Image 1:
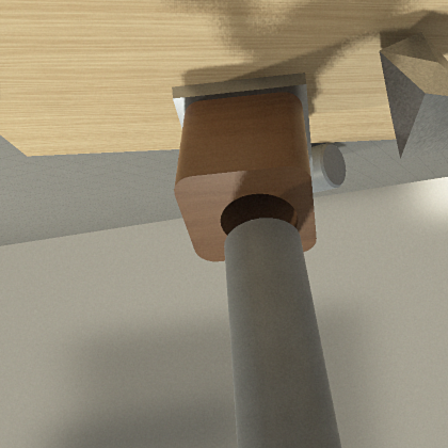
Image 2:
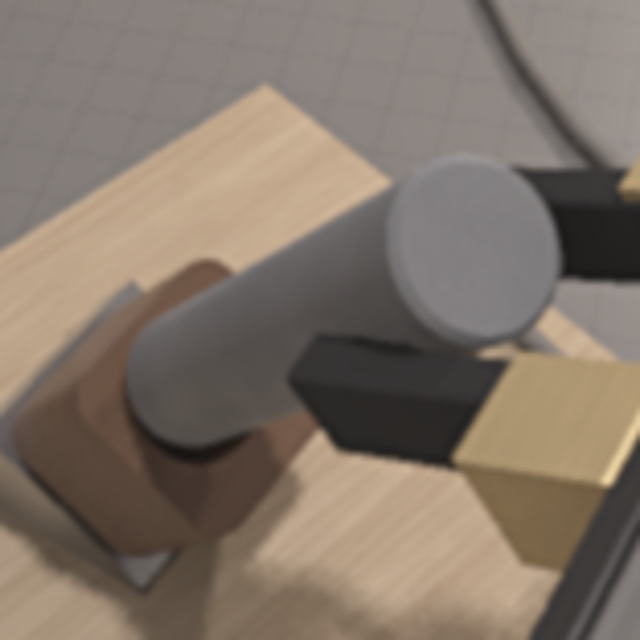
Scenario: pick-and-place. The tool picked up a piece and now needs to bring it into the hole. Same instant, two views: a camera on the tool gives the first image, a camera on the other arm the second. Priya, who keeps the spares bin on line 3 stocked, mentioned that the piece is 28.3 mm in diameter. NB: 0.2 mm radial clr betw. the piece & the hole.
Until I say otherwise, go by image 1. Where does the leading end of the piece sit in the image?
[262, 241]

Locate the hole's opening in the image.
[259, 221]

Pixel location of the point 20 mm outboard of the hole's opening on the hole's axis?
[260, 263]

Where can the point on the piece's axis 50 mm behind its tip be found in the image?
[278, 364]

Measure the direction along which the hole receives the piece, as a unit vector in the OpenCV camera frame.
[-0.07, -0.74, 0.66]

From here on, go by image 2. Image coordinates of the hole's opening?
[196, 397]

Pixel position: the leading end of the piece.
[190, 377]

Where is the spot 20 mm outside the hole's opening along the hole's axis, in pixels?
[236, 378]

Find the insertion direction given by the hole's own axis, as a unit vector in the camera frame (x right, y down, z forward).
[-0.53, 0.28, 0.80]

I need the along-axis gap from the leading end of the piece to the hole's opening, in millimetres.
6 mm

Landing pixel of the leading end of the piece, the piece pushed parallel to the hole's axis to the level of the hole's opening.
[179, 383]

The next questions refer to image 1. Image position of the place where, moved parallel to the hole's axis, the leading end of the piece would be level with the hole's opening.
[262, 230]

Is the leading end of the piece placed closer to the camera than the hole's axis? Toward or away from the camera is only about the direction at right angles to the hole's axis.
No

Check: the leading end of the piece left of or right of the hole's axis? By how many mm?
Right, 1 mm

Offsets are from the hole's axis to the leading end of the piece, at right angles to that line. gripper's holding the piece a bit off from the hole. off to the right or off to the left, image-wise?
to the right

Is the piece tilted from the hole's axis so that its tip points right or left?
Left

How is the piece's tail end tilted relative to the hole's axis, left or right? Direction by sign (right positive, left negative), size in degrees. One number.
4.5

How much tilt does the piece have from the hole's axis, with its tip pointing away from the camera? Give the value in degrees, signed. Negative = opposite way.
-0.4

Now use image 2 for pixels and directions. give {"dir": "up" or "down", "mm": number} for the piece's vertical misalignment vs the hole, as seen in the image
{"dir": "up", "mm": 4}

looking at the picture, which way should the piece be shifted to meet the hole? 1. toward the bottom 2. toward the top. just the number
1
